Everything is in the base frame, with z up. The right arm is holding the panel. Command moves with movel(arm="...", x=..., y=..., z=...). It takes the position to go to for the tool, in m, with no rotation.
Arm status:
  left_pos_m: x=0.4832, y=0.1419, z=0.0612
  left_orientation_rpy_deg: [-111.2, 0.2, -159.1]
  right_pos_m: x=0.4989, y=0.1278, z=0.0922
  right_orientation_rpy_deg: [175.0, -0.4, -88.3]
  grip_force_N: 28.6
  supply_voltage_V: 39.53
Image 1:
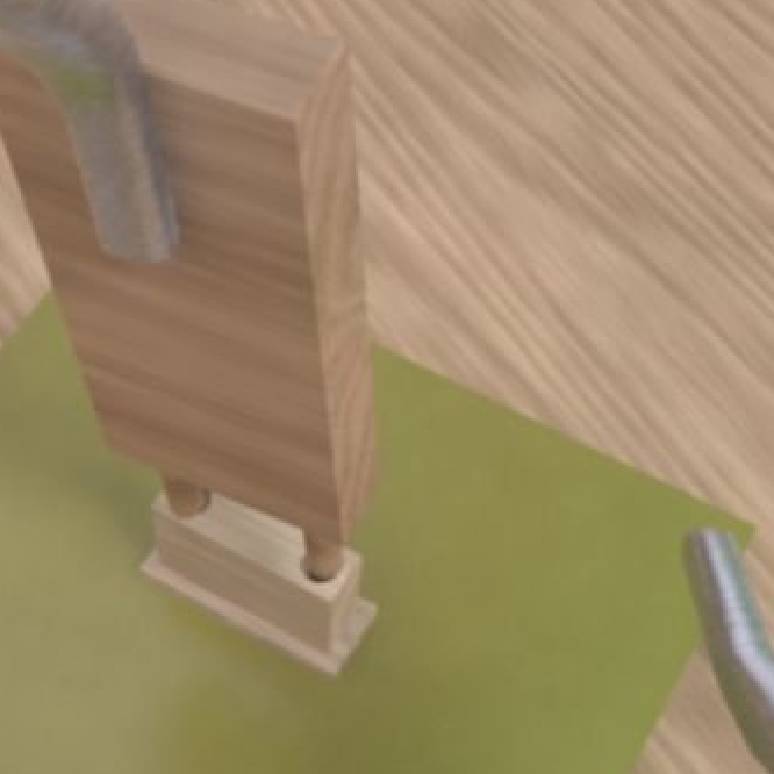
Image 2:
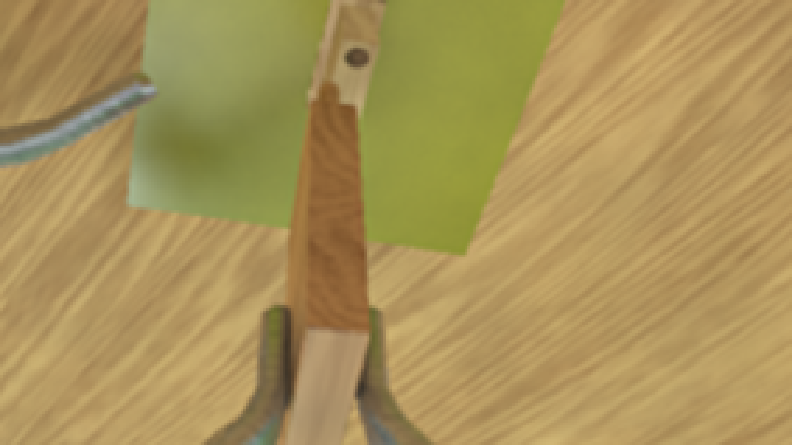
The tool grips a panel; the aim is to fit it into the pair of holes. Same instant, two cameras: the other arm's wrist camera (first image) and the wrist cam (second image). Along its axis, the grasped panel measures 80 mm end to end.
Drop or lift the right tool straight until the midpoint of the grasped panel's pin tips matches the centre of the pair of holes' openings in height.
movel(arm="right", x=0.4989, y=0.1278, z=0.0824)
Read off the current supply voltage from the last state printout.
39.53 V
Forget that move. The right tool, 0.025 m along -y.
movel(arm="right", x=0.4989, y=0.1028, z=0.0922)
